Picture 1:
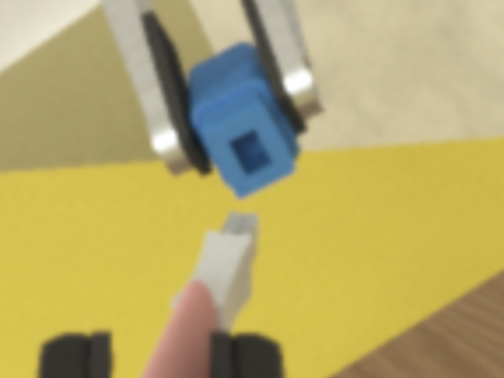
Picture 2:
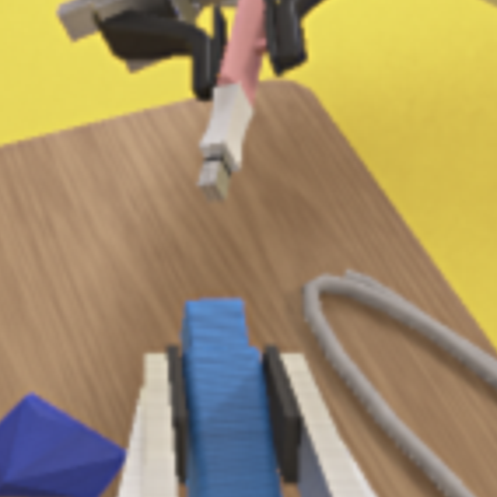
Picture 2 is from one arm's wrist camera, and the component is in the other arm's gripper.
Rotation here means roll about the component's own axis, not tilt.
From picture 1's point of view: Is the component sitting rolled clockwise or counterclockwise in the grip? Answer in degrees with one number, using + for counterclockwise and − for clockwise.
1
